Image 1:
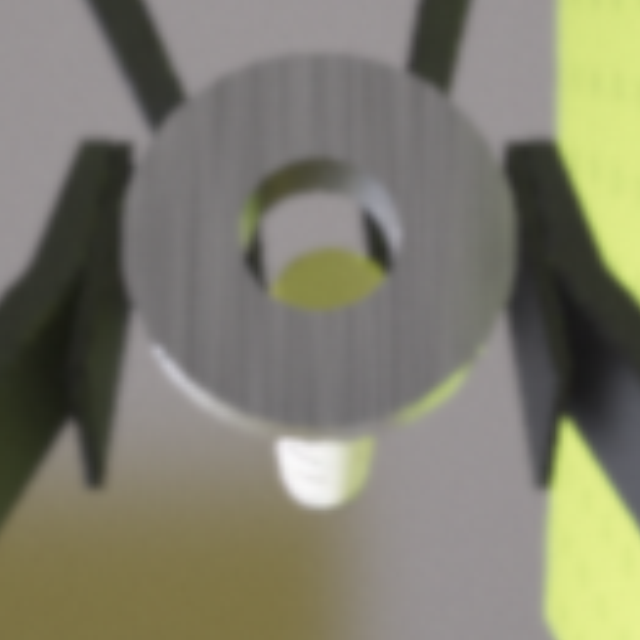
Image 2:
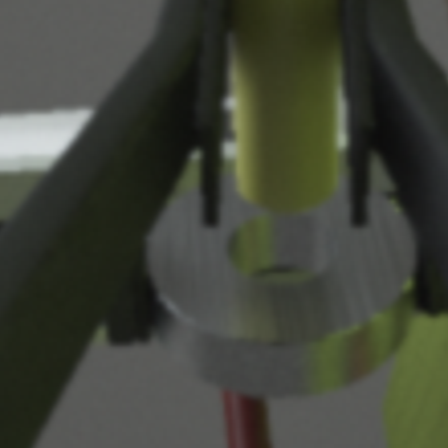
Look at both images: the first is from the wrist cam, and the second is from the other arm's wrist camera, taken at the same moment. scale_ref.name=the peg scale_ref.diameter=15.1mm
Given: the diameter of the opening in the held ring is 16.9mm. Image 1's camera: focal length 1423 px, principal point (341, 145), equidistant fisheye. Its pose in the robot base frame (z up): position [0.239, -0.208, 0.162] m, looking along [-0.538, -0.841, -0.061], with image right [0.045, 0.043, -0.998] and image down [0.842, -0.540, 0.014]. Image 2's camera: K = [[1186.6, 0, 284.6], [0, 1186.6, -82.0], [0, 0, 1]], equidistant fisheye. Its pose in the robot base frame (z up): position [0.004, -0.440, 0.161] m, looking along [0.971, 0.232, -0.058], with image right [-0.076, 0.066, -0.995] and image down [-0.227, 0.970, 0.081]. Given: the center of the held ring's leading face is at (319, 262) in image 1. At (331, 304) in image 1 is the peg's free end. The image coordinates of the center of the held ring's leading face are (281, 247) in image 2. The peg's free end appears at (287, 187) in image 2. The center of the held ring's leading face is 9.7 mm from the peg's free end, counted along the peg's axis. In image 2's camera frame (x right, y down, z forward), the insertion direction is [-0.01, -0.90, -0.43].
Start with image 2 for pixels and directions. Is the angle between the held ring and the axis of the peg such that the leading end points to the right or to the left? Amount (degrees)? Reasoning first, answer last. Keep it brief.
Leading end at (281, 247)
10 mm back along its center line: (282, 293)
If it were straight, that would be at (282, 293)
The difference has a component of 0.0 px to the right
At about 6.34 px/mm, that's 0.0 / 6.34 = 0.0 mm
Its rear end leans asin(0.0 / 10) = 0° that way
=> 0 degrees
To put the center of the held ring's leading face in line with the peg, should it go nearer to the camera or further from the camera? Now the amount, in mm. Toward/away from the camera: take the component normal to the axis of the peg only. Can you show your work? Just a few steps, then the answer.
Image 2: leading end at (281, 247), peg at (287, 187)
Image 1: leading end at (319, 262), peg at (331, 304)
Let g be the gap along the axis, d the offset away from image 2's camera, and s the offset to the right in image 2
s ≈ -1.2 mm
In image 2 it looks 9.2 mm out along the axis: 0.79 g - 0.62 d = 9.2
In image 1 it looks 4.7 mm out along the axis: 0.24 g - 0.96 d + 0.14 s = 4.7
Solving: g = 9.5 mm, d = -2.7 mm
=> 2.7 mm further
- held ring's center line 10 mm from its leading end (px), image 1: (319, 237)
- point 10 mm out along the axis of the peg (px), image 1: (331, 283)
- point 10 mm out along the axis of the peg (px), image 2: (288, 237)
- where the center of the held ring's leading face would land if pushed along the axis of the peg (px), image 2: (280, 198)
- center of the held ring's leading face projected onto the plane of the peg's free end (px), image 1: (319, 284)
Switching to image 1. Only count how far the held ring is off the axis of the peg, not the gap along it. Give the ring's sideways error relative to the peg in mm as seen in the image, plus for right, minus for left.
-1.4 mm
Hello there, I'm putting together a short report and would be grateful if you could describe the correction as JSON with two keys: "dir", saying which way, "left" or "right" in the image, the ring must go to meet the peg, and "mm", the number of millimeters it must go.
{"dir": "right", "mm": 1.4}
